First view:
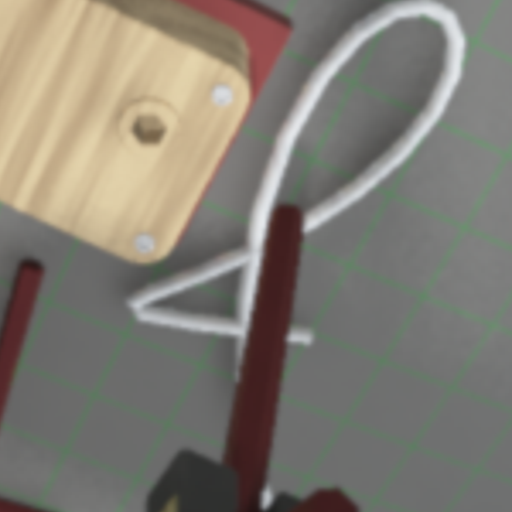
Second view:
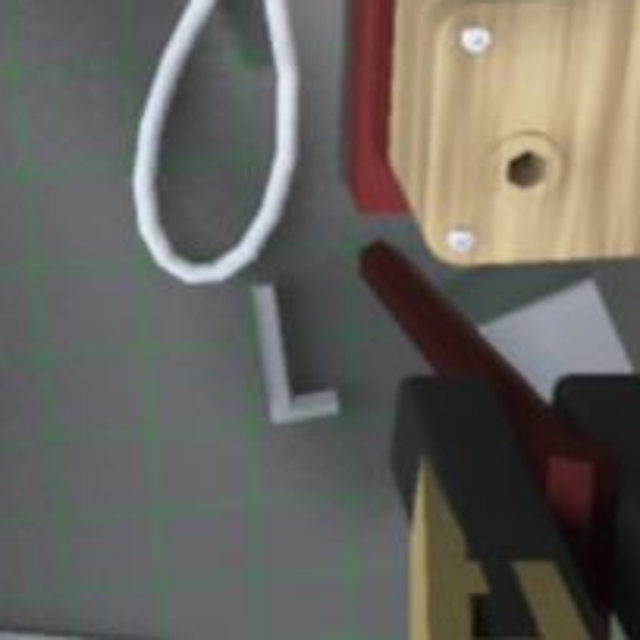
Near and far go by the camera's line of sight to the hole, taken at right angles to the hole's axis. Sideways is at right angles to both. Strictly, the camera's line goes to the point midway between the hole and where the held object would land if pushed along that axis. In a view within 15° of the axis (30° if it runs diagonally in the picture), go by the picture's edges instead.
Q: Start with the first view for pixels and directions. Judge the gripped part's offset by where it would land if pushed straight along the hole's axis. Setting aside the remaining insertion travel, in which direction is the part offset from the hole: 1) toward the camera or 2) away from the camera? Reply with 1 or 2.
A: 2
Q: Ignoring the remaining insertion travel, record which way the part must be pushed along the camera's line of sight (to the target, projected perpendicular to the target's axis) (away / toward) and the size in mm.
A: Toward, 7.6 mm
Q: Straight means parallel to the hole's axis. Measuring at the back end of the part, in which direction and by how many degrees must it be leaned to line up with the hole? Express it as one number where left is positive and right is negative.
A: -7°
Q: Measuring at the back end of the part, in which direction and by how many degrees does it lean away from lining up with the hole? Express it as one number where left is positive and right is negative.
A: +7°
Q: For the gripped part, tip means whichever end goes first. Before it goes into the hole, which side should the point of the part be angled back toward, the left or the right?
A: It should be angled back toward the left.
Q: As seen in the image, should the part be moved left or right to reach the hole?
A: Left
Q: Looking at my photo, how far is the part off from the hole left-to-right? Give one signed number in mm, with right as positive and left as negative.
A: +25.9 mm
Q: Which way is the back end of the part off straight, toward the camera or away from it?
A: Away from the camera, by 16°.
